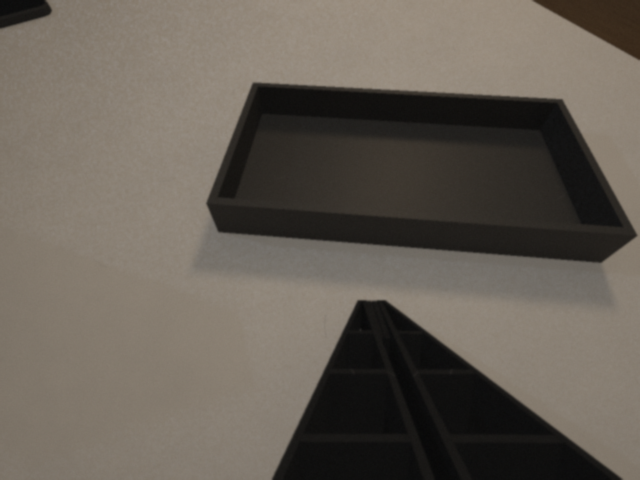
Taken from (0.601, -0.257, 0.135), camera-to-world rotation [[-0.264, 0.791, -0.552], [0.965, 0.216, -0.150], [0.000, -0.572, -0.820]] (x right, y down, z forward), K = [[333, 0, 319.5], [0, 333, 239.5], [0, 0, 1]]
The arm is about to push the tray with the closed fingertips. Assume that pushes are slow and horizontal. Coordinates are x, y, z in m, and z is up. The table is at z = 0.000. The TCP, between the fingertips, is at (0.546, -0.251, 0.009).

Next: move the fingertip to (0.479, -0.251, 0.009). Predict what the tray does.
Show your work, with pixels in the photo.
The push goes from (371, 314) to (395, 194).
In the photo, it goes mostly up.
The center of mass is at (401, 167). Projected to the push's height, it's at (403, 162).
The push's line passes through the center of mass.
Pushing up, through the center of mass, slides it with almost no turn.
Answer: It slides along with almost no turn.

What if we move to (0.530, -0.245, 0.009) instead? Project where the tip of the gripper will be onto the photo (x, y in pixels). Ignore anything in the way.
(392, 283)
